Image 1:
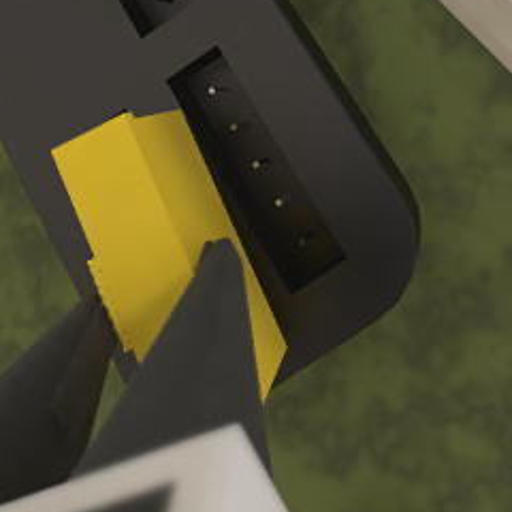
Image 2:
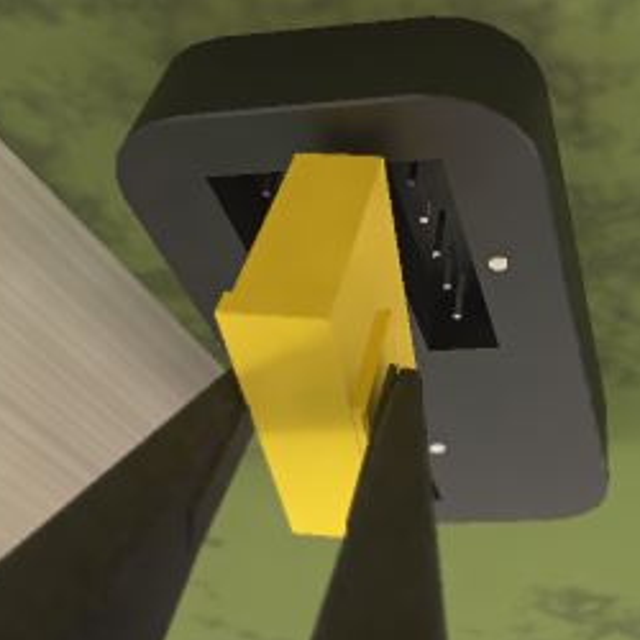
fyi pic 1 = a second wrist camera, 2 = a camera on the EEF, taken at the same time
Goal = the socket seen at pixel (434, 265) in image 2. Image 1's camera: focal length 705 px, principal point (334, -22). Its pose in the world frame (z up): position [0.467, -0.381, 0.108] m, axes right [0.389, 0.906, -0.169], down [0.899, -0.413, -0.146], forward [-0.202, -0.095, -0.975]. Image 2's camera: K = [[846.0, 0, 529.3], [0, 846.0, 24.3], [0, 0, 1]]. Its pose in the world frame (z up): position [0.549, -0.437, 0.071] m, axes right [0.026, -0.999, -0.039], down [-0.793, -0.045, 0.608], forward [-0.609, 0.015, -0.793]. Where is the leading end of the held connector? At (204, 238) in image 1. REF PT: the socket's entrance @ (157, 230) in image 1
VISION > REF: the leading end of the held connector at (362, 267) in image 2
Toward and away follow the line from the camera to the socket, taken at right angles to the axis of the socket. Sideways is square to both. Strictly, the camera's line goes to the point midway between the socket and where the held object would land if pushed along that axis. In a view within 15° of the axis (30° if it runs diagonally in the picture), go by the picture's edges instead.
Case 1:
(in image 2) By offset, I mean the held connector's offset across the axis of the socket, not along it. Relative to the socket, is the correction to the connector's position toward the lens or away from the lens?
Away from the lens
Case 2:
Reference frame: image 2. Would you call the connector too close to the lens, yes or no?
Yes
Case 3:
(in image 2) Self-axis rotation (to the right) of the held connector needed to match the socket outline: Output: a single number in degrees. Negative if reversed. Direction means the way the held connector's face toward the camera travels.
-7
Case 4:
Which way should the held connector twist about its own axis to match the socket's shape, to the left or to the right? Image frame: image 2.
Left
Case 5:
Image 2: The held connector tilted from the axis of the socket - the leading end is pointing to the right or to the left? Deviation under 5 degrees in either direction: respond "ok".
ok
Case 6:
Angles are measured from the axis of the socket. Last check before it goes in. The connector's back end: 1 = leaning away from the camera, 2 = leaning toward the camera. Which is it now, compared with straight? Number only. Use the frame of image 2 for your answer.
2
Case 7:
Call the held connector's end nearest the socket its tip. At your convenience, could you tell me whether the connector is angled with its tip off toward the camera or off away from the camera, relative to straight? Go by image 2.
Away
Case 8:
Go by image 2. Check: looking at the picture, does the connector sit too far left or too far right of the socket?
Too far left
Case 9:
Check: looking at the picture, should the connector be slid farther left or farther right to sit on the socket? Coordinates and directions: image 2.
Farther right
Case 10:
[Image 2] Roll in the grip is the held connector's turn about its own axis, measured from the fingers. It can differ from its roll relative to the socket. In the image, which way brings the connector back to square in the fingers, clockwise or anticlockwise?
clockwise
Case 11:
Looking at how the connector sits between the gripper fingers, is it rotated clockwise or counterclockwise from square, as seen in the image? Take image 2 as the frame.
Counterclockwise
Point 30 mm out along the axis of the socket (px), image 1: (27, 293)
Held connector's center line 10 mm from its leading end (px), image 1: (179, 259)
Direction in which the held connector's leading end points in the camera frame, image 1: [0.10, 0.12, 0.99]
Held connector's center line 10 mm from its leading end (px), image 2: (336, 350)
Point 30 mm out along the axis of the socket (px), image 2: (388, 564)
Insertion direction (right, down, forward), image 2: [0.04, -0.61, 0.79]
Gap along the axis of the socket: 3.1 mm
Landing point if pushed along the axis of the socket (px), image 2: (368, 244)
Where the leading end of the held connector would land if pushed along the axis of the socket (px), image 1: (212, 233)
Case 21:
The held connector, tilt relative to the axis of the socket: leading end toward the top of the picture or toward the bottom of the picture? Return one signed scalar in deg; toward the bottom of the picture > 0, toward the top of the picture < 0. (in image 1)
-3
